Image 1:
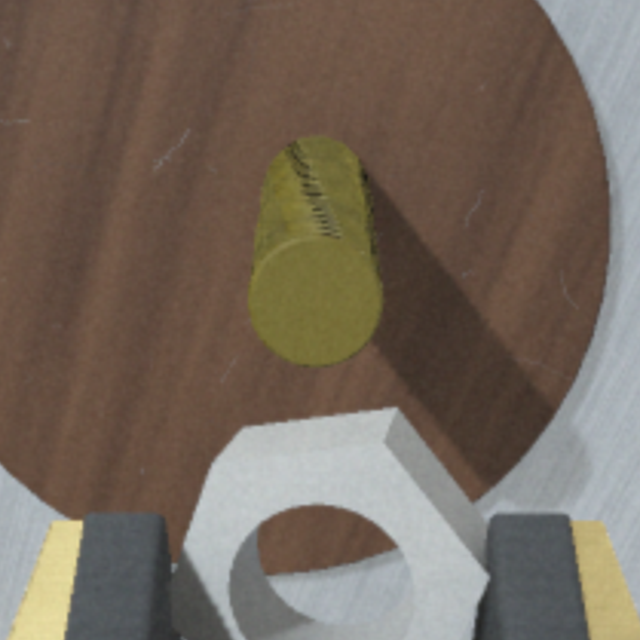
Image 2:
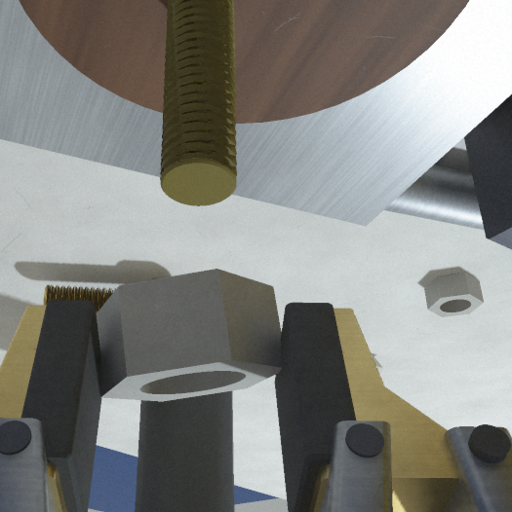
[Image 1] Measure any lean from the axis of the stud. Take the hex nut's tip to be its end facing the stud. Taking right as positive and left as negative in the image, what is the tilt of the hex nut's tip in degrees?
8°

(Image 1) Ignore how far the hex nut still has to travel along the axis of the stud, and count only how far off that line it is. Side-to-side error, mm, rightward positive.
2.3 mm

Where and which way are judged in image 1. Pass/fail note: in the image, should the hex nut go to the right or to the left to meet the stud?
To the left

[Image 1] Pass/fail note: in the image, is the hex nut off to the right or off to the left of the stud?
Off to the right

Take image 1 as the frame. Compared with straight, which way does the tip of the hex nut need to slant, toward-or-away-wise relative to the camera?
Toward the camera

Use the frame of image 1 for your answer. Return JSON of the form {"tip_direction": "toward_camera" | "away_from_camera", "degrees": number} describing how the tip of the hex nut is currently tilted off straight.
{"tip_direction": "away_from_camera", "degrees": 10}

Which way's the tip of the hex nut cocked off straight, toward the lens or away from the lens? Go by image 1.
Away

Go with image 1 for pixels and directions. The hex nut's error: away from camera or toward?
Away from the camera.

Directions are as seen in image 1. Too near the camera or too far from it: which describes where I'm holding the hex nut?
Too far from it.

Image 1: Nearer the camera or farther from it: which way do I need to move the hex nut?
Nearer the camera.
